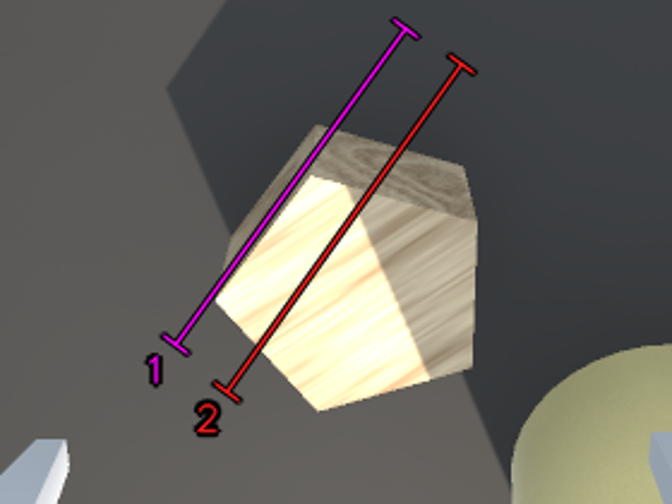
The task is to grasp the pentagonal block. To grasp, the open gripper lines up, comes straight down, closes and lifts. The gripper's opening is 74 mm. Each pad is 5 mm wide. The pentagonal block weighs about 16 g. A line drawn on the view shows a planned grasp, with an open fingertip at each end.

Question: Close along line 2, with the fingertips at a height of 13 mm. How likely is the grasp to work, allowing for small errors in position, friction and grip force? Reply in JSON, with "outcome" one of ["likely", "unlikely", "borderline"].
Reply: {"outcome": "likely"}
